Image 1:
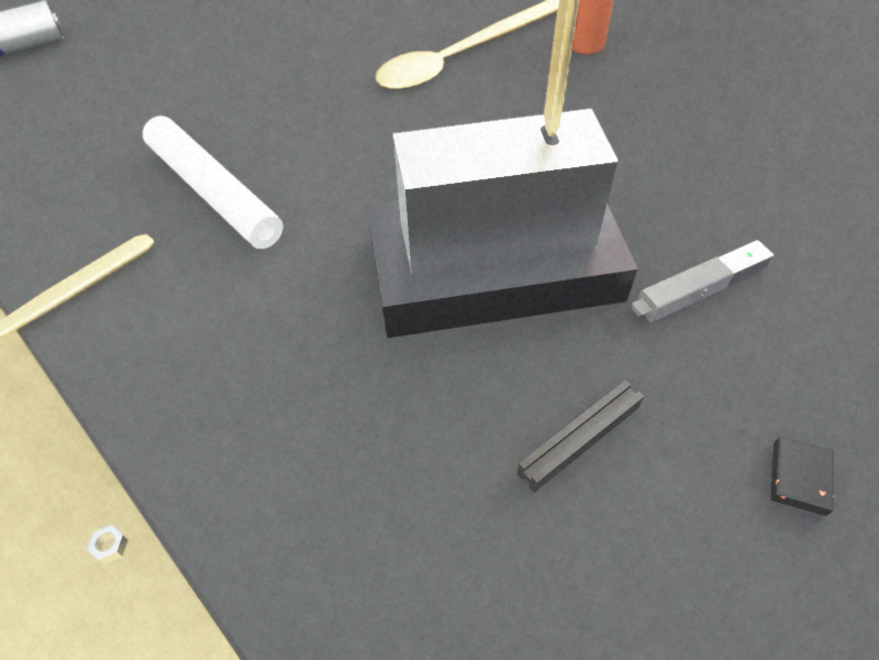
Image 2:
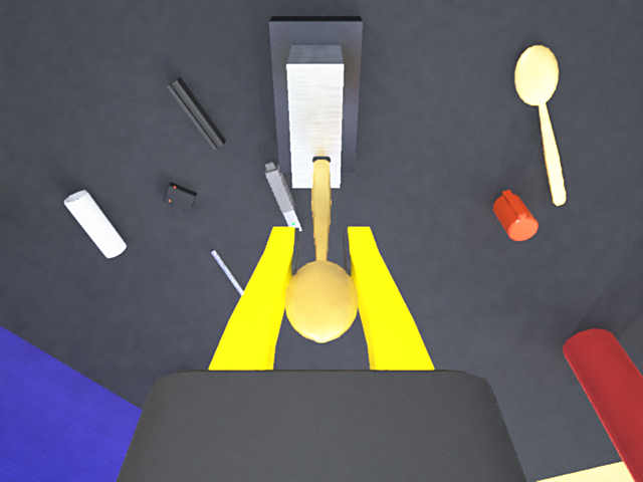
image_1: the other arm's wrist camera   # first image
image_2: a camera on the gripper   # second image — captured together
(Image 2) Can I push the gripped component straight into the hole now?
Yes. It's lined up and straight, so guide it straight in.

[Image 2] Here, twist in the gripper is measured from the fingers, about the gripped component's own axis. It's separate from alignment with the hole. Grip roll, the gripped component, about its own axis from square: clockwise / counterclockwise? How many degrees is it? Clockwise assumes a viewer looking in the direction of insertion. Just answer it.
0.0°

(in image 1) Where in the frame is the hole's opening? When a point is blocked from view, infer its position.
(549, 135)

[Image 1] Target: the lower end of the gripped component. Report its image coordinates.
(550, 131)

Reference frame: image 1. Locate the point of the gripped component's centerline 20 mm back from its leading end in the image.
(557, 81)

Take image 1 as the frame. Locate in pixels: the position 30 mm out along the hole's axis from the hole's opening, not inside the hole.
(560, 57)

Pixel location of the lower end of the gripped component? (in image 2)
(321, 161)

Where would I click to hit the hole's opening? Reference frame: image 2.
(321, 160)

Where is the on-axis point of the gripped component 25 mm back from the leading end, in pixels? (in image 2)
(321, 181)

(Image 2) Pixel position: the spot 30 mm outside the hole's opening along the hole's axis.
(321, 184)

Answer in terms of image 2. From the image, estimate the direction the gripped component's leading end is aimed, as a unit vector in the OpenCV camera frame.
[0.00, -0.61, 0.79]

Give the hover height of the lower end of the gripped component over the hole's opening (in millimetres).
1.6

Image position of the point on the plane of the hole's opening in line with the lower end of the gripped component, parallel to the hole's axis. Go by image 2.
(321, 160)

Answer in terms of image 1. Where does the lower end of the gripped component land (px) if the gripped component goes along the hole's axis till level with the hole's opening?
(549, 135)

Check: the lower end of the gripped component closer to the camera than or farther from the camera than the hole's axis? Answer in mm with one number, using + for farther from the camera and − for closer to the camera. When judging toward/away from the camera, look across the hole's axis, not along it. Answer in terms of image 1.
0.0
